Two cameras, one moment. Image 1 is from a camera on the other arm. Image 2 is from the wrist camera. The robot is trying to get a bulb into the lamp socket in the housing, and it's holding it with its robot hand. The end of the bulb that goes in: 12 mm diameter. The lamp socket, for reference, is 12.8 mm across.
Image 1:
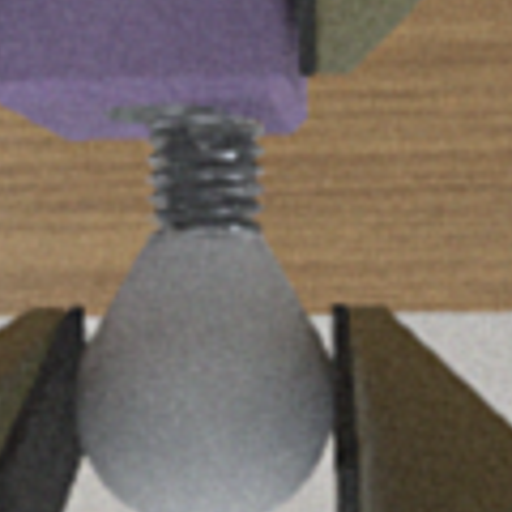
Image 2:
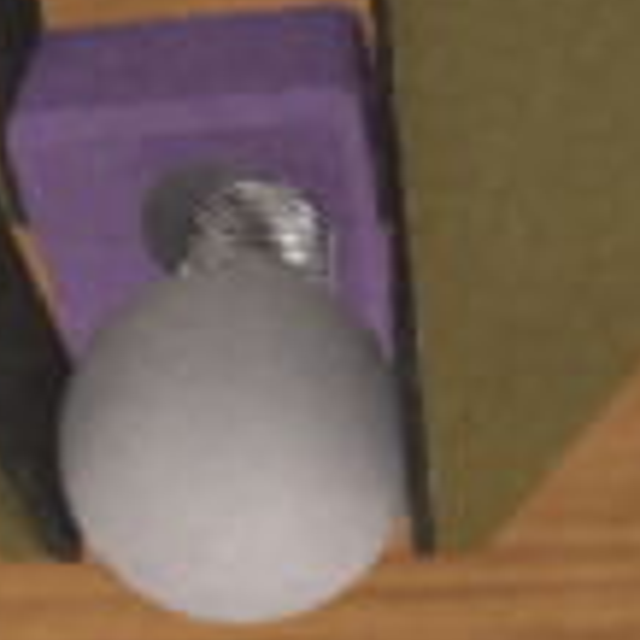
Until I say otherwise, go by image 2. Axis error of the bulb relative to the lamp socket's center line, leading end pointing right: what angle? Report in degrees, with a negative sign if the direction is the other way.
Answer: 0

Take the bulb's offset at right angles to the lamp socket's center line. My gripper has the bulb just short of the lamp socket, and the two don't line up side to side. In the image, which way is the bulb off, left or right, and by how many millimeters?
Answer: Right, 4 mm

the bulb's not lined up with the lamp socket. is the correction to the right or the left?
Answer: to the left
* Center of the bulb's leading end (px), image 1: [205, 122]
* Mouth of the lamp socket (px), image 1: [167, 115]
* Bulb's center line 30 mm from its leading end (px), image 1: [206, 429]
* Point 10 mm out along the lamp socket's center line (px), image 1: [167, 215]
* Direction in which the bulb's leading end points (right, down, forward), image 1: [-0.01, -0.99, 0.12]
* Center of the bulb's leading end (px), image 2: [265, 239]
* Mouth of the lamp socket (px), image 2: [219, 231]
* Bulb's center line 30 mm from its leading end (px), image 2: [235, 475]
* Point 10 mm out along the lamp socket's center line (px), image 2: [208, 301]
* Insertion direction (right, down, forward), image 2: [-0.01, -0.74, 0.67]
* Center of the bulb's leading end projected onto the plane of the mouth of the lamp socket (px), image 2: [265, 235]
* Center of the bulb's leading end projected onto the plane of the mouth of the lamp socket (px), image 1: [205, 115]
